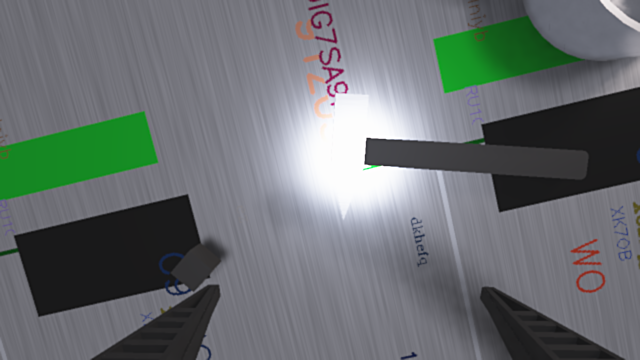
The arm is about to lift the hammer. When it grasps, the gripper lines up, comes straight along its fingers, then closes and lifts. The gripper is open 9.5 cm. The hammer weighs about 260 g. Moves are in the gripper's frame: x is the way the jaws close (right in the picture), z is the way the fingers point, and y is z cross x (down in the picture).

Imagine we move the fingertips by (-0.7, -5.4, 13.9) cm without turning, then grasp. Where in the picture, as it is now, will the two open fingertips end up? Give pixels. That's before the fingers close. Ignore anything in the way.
(261, 99) and (398, 98)

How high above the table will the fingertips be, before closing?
0.5 cm

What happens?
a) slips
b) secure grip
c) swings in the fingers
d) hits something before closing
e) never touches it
b

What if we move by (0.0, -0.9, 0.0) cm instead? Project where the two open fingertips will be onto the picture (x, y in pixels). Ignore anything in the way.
(217, 268) and (484, 270)

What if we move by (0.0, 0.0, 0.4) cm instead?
(223, 283) and (475, 285)

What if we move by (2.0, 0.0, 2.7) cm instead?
(284, 252) and (502, 253)

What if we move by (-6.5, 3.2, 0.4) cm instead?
(76, 345) and (304, 348)

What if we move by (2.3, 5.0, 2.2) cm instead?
(293, 349) and (494, 352)

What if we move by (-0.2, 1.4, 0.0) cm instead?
(219, 321) and (470, 324)
